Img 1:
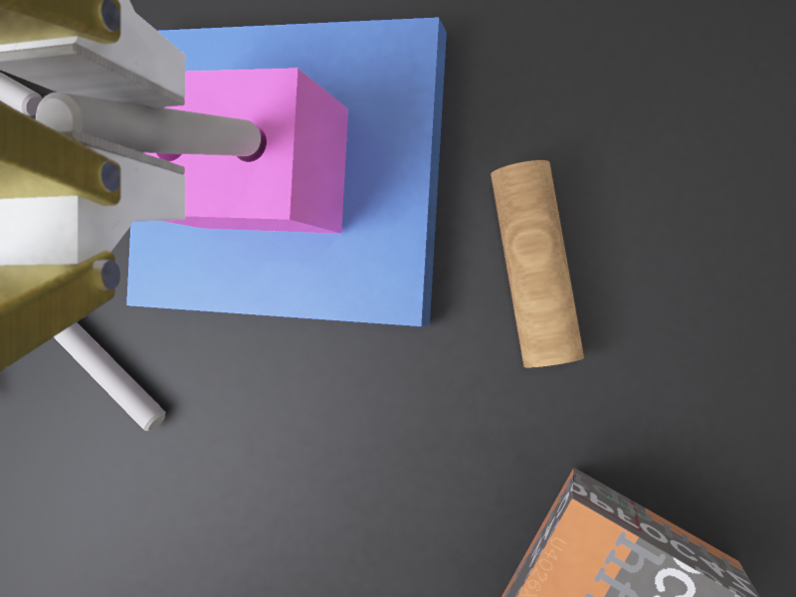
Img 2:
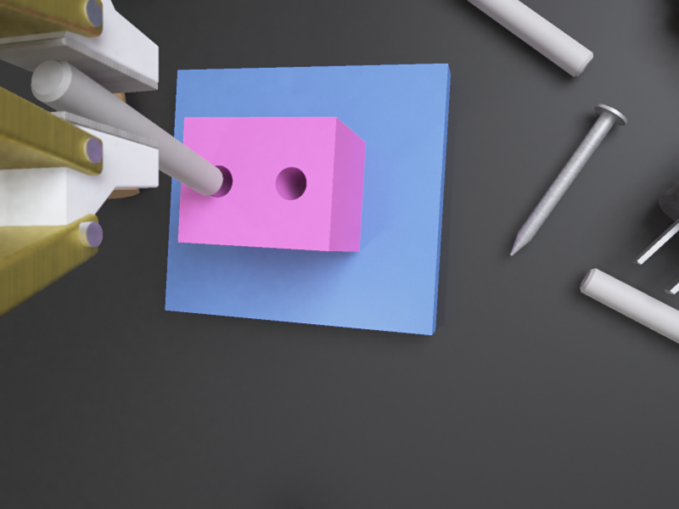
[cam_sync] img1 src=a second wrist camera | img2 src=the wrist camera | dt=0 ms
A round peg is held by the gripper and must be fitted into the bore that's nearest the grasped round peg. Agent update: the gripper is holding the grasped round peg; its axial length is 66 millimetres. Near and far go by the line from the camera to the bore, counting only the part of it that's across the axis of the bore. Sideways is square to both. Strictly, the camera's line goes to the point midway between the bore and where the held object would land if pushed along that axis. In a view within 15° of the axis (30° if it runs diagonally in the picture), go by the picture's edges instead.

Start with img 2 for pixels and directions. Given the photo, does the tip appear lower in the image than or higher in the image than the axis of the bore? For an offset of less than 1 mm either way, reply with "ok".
ok

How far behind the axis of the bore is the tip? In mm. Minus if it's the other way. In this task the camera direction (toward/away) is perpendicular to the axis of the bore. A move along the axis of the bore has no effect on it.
1

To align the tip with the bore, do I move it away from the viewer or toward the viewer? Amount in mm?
1 mm toward

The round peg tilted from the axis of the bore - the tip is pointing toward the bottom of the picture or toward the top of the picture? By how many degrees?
10 degrees down

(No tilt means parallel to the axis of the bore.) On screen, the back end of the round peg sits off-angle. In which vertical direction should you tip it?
Down

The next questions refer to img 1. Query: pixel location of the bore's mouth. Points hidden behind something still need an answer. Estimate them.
[249, 143]

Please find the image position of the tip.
[246, 138]

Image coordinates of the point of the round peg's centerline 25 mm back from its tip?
[192, 133]

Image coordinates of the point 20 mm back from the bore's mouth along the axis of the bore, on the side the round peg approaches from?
[208, 124]

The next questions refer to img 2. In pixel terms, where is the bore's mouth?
[217, 181]

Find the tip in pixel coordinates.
[210, 181]

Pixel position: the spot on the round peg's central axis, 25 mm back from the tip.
[164, 152]

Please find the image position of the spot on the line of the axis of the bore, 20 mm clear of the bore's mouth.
[183, 172]

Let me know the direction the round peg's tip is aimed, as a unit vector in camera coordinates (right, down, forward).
[0.25, 0.18, 0.95]

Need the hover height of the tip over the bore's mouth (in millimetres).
3

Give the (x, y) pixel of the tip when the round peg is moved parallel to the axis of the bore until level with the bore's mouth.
[215, 183]

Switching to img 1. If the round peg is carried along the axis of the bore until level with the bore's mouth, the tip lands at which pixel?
[252, 141]

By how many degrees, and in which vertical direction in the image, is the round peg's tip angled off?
9° up

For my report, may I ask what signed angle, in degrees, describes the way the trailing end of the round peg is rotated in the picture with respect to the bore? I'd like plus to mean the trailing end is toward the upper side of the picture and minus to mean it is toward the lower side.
-9°
